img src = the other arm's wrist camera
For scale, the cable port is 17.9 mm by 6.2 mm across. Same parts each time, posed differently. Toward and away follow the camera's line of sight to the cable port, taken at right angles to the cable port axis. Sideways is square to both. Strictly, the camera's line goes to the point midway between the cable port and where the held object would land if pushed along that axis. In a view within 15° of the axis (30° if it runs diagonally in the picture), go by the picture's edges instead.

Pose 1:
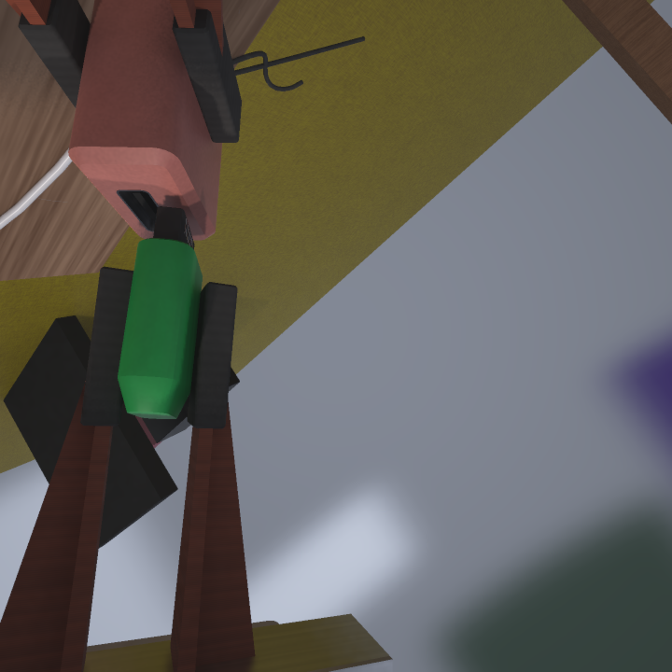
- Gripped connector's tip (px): [177, 226]
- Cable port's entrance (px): [148, 212]
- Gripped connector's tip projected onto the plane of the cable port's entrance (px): [178, 213]

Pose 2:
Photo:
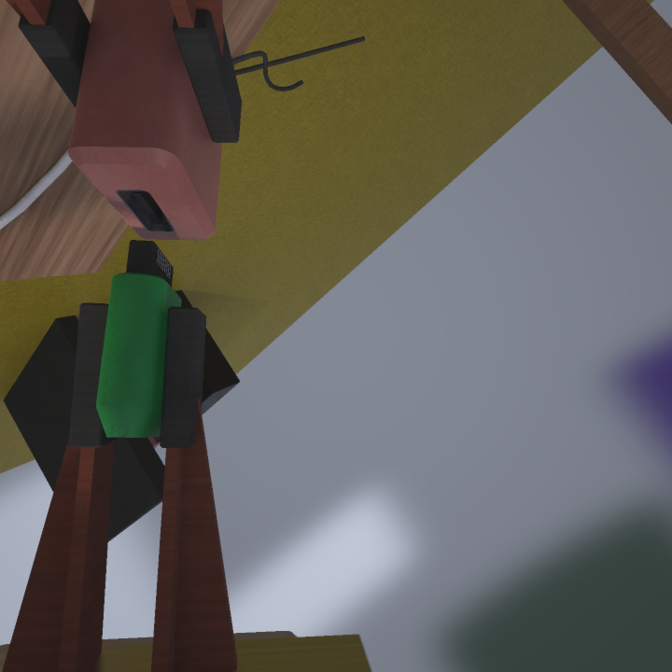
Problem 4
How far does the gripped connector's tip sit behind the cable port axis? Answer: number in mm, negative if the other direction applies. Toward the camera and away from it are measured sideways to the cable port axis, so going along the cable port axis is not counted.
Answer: +6.4
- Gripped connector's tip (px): [153, 254]
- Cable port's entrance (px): [148, 212]
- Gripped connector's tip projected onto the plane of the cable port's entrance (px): [156, 226]

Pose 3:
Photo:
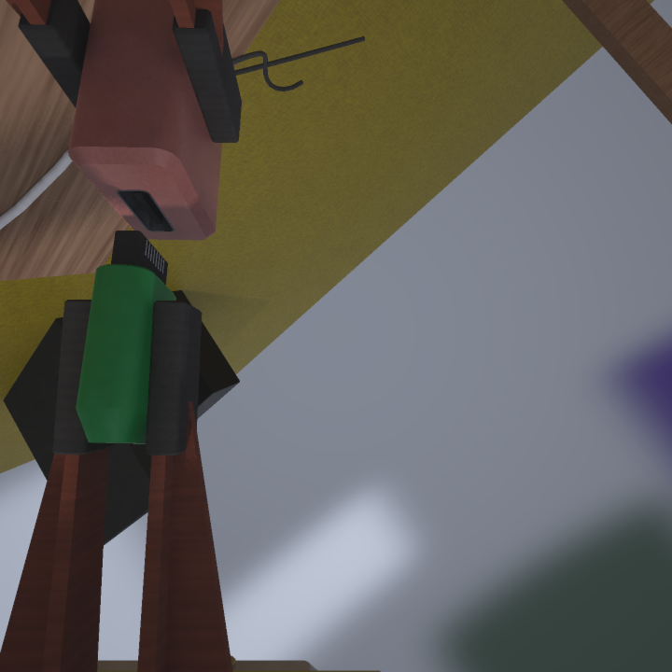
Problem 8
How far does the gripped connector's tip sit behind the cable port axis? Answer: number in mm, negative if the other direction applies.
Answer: 0.0
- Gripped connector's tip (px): [143, 247]
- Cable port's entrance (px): [148, 212]
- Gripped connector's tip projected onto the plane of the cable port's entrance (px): [148, 212]

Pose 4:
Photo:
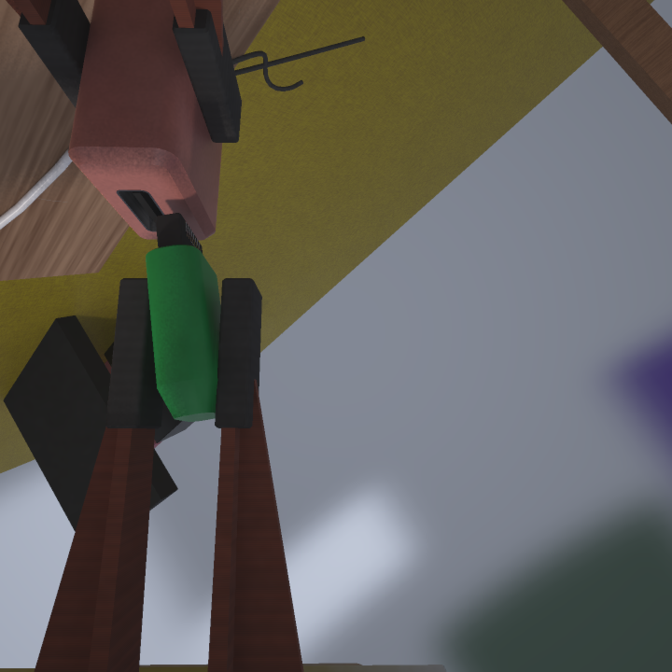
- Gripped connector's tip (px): [180, 232]
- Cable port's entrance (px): [148, 212]
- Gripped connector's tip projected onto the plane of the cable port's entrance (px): [181, 215]

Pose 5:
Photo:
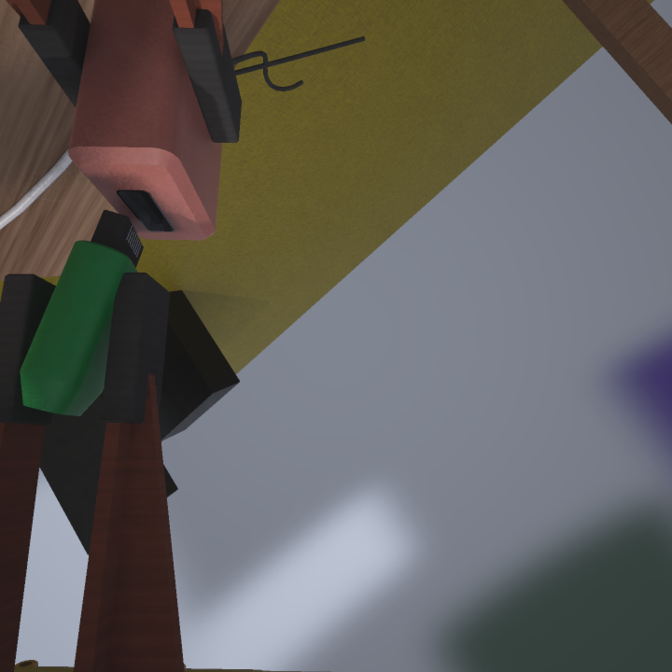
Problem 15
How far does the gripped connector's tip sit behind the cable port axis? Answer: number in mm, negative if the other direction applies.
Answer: +3.6
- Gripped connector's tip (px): [125, 229]
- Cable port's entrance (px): [148, 212]
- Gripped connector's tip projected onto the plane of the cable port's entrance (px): [127, 215]
